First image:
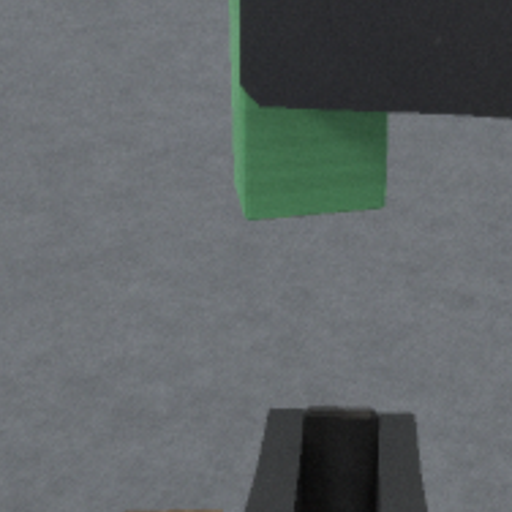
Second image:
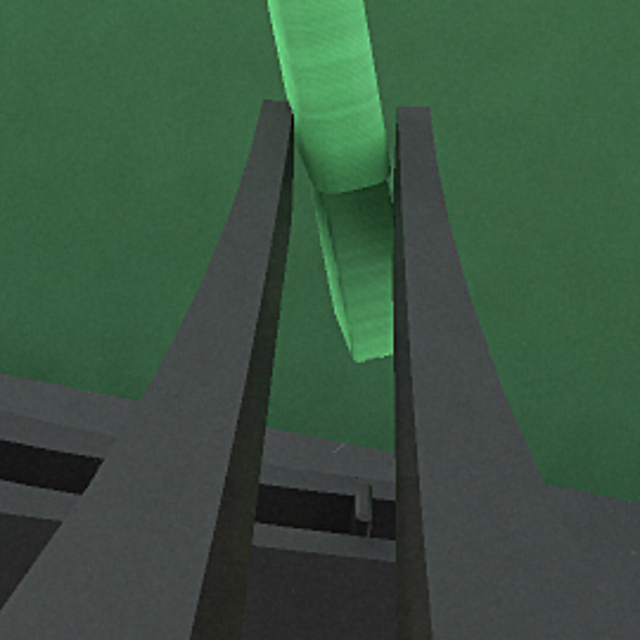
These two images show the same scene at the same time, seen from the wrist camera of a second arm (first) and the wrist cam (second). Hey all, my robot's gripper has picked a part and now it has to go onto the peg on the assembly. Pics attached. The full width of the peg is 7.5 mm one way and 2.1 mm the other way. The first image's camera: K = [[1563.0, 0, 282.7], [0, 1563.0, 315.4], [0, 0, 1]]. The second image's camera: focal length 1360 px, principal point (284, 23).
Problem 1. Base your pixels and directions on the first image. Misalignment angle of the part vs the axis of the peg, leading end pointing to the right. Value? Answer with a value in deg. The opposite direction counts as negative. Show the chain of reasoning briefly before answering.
Leading end at (309, 195)
10 mm back along its center line: (309, 98)
If it were straight, that would be at (311, 88)
The difference has a component of 2.0 px to the left
At about 11.11 px/mm, that's 2.0 / 11.11 = 0.2 mm
Its rear end leans asin(0.2 / 10) = 1° that way, so its leading end points to the right
So: 1

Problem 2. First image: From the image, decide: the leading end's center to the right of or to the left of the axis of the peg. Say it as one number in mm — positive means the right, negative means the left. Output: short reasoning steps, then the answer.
Leading end at (309, 195), peg at (341, 408)
Gap along the axis ≈ 21.5 mm
Pushed straight on, it lands at (303, 412)
Its miss has a component of 38.0 px to the left
Scale that way ≈ 10.28 px/mm
Offset = 38.0 / 10.28 = 3.7 mm
So: -3.7

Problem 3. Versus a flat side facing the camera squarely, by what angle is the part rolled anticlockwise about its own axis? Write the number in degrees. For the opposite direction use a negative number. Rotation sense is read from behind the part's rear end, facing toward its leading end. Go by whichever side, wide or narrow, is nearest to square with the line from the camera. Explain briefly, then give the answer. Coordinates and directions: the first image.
Across its leading end, its midline runs from (239, 202) to (377, 189)
Square to the camera, that would run from (238, 195) to (379, 195)
So it's rolled about 10° anticlockwise
So: 10

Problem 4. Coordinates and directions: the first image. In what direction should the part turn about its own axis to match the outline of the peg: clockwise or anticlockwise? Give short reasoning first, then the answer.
Across its leading end, its midline runs from (239, 202) to (377, 189)
Matched to the peg, that would run from (238, 194) to (379, 197)
So it's rolled about 13° anticlockwise
So: Clockwise

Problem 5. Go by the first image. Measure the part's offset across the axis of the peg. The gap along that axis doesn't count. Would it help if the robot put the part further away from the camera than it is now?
Yes

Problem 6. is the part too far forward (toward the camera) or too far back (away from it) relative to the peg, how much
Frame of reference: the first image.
too far forward, 1.4 mm

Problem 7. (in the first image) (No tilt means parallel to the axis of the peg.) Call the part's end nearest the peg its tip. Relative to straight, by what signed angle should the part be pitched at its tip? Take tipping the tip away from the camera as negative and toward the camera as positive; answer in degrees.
+17°

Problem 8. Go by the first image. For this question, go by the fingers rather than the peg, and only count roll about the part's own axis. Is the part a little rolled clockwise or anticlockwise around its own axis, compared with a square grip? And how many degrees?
Anticlockwise, 13 deg

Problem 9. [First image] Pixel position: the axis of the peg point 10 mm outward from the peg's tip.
(344, 310)

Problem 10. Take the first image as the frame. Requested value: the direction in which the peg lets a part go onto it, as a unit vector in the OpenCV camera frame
[-0.02, 0.95, 0.30]

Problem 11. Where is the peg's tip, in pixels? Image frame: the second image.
(364, 497)

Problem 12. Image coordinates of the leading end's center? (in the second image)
(374, 329)

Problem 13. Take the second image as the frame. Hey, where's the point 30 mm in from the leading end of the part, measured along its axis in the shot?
(332, 101)

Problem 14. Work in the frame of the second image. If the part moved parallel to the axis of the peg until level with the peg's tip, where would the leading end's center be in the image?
(353, 477)

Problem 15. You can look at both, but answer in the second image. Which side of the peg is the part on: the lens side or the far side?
the far side
